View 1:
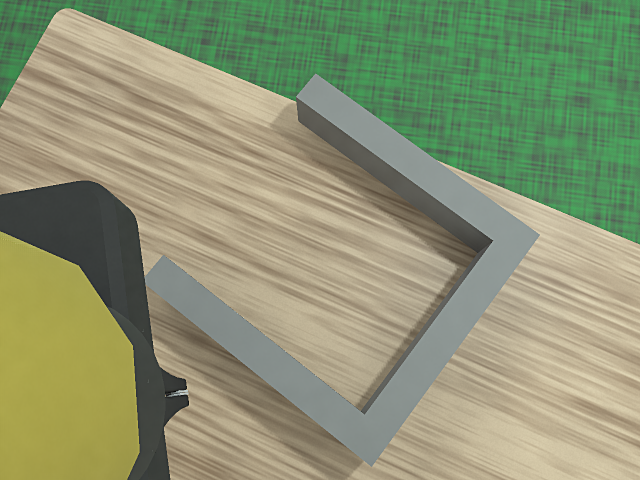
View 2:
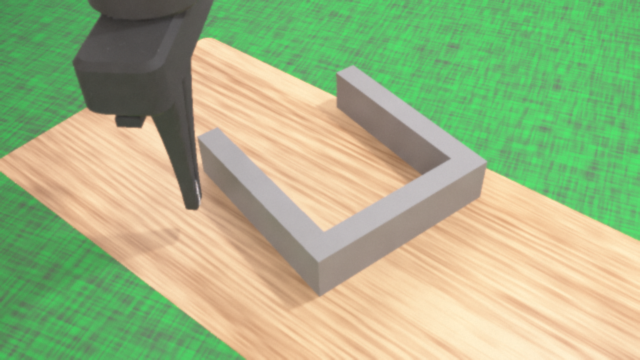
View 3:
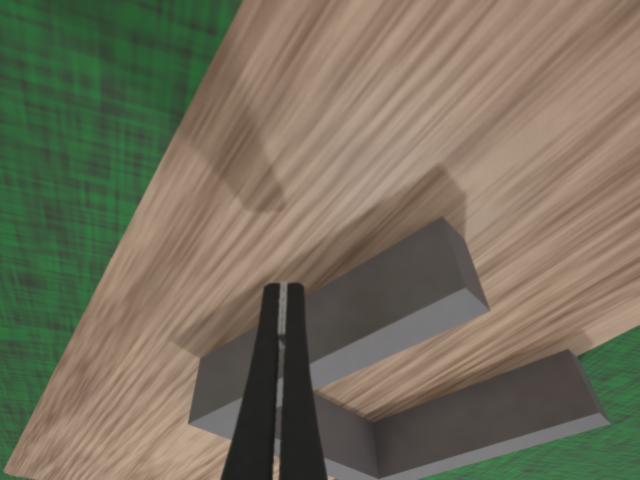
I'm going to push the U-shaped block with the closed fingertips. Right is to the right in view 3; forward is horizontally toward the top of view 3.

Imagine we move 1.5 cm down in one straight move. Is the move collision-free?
Yes.
